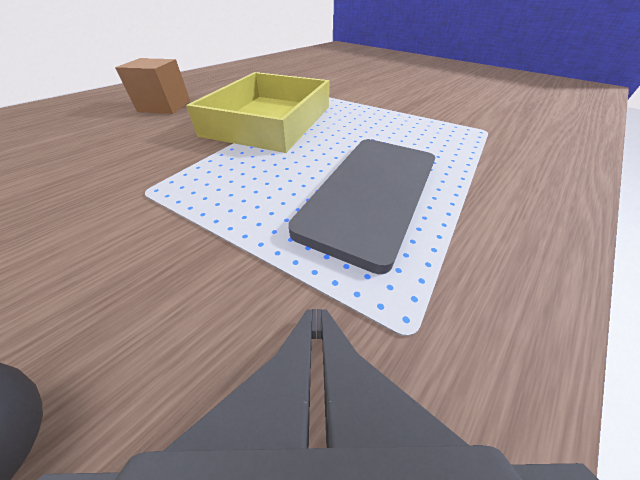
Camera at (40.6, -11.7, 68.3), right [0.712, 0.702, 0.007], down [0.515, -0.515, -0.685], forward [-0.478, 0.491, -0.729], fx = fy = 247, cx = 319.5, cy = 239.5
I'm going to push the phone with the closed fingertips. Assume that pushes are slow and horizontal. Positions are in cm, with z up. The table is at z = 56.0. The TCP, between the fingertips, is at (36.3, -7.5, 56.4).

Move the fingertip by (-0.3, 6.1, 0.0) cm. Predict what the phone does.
It slides, and turns counterclockwise by about 5° (seen from above).

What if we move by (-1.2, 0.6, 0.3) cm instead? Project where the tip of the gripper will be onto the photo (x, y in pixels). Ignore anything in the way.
(309, 287)
